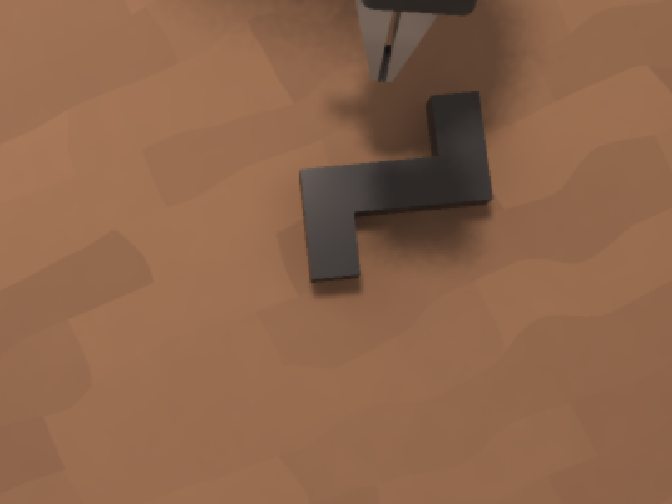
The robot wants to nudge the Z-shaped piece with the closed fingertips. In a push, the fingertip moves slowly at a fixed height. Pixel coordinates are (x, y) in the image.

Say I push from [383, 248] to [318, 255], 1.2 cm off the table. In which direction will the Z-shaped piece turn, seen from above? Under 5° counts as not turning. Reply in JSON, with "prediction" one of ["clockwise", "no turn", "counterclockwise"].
{"prediction": "clockwise"}
